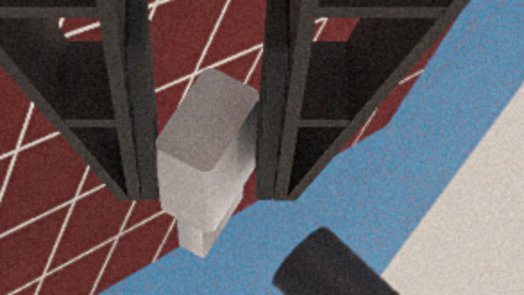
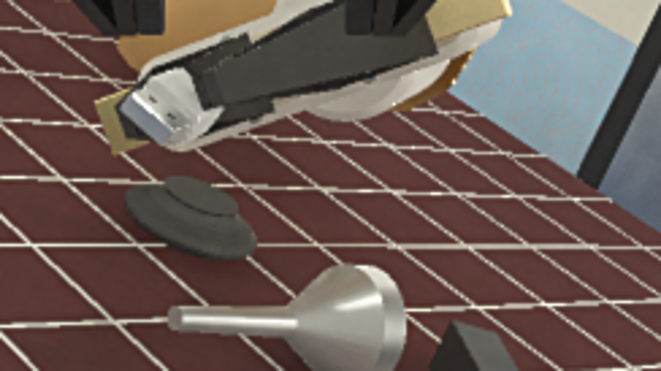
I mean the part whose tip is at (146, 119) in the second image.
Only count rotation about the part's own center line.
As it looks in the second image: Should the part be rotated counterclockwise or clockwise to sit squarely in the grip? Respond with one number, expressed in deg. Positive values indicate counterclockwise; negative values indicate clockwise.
-30.1
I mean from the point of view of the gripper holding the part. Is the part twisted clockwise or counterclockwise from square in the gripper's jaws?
Clockwise
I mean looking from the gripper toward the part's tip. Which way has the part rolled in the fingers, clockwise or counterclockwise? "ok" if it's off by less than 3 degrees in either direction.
Clockwise
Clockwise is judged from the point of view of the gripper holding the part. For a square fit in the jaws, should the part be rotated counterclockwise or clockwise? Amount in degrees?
Counterclockwise, 30.1 degrees
